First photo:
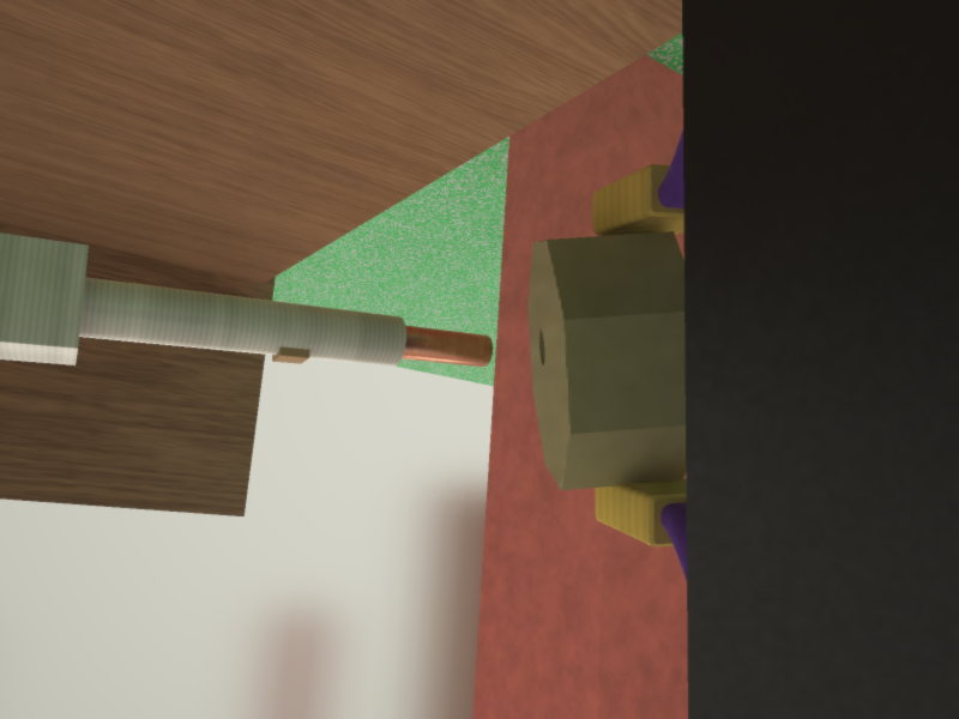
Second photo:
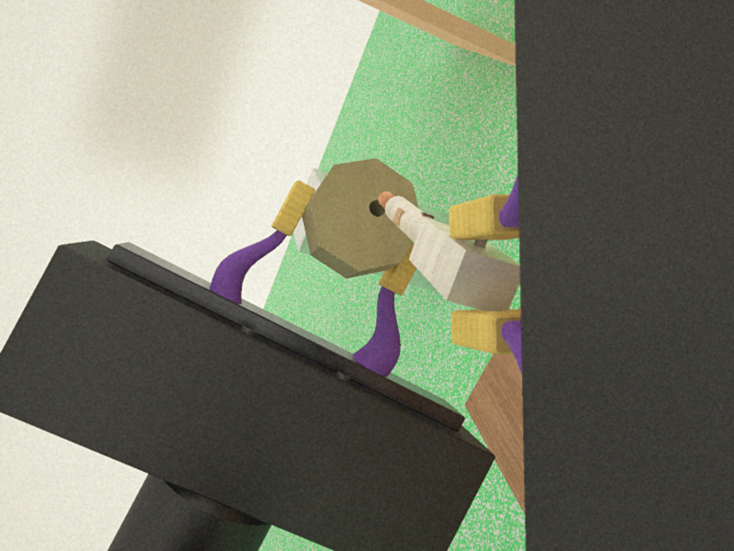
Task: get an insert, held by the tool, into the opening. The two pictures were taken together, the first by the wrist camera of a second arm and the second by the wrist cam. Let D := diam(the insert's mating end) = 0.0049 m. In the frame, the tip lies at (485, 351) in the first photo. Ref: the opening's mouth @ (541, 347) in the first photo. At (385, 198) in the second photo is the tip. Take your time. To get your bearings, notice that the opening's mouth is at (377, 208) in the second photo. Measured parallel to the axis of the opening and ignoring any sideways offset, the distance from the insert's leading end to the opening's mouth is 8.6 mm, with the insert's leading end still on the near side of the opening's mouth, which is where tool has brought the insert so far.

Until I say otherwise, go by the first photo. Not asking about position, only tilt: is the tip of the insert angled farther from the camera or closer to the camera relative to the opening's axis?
Farther

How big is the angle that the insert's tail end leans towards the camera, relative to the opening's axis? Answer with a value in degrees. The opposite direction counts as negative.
24.3

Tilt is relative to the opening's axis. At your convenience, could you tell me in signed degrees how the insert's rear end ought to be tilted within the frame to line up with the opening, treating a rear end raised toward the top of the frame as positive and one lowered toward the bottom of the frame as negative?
-9.1°

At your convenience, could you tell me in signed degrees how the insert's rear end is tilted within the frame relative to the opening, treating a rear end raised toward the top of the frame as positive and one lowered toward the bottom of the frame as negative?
+9.1°

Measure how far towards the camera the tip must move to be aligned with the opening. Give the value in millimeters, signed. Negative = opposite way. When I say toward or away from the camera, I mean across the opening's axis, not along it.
0.9

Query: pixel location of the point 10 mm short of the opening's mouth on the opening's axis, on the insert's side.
(477, 351)

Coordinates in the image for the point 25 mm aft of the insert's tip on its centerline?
(328, 333)

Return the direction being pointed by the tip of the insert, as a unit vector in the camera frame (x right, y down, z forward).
[0.89, 0.09, 0.45]

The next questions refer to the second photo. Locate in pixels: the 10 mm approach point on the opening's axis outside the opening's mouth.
(386, 200)

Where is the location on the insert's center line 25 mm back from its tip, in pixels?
(406, 216)

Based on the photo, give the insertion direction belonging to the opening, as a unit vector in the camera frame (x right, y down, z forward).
[-0.24, 0.14, 0.96]

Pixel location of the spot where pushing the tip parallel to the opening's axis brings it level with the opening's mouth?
(378, 205)

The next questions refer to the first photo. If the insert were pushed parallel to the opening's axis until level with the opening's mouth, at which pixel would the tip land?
(541, 347)
